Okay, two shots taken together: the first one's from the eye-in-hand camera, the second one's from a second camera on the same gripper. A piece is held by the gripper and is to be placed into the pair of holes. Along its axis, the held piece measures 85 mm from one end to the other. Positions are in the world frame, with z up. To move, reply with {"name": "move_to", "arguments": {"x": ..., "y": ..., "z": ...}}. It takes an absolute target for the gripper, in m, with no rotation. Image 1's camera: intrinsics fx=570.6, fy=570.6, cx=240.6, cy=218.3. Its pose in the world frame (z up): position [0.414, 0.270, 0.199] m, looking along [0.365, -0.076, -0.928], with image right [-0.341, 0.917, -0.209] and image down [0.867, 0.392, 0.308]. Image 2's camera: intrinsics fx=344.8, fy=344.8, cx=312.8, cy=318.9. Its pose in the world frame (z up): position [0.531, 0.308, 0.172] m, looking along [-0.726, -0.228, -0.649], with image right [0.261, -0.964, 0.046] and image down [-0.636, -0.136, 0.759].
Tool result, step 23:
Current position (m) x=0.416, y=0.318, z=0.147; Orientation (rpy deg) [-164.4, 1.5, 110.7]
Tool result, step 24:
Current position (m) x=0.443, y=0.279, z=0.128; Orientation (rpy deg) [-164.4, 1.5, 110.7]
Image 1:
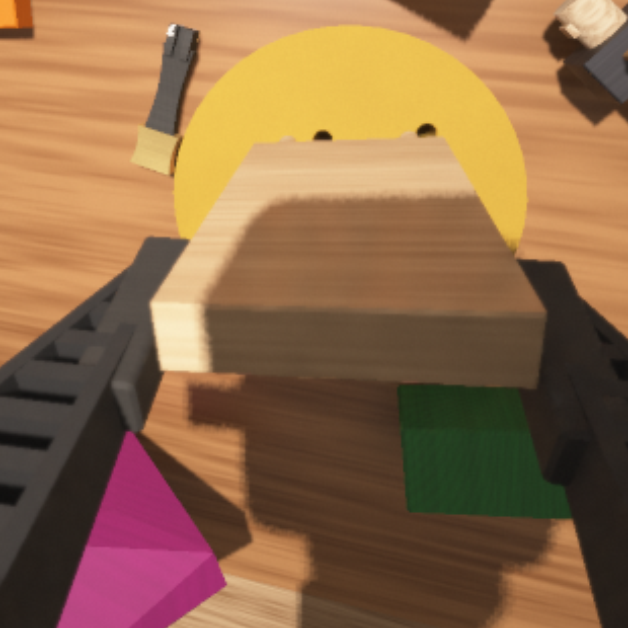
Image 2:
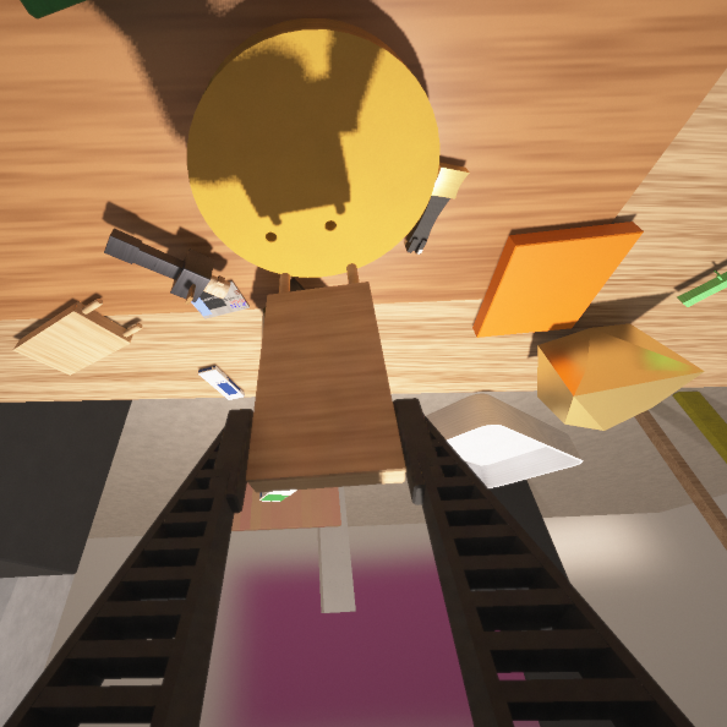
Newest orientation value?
[-164.4, 1.5, 110.7]

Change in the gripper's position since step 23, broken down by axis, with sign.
x=0.027, y=-0.039, z=-0.019

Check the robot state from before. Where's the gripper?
x=0.443, y=0.279, z=0.128

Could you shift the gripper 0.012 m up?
{"name": "move_to", "arguments": {"x": 0.443, "y": 0.279, "z": 0.140}}
